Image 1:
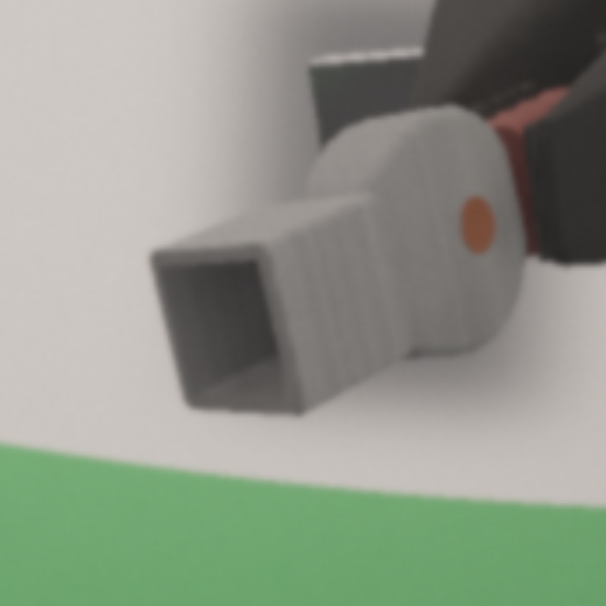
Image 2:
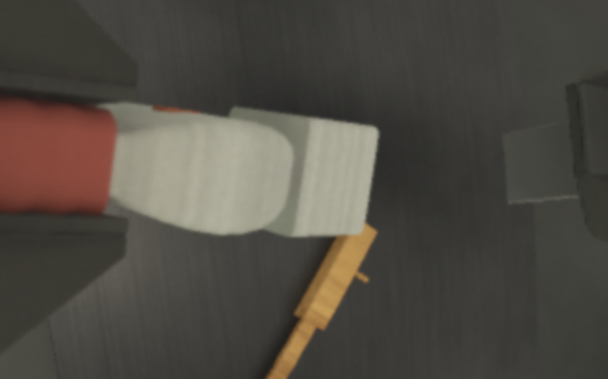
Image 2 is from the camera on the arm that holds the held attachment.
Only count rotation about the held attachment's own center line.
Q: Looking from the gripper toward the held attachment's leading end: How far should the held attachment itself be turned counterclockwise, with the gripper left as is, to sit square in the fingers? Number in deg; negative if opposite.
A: 6
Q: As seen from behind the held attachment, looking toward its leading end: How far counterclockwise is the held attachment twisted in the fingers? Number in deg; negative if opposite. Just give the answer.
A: -6
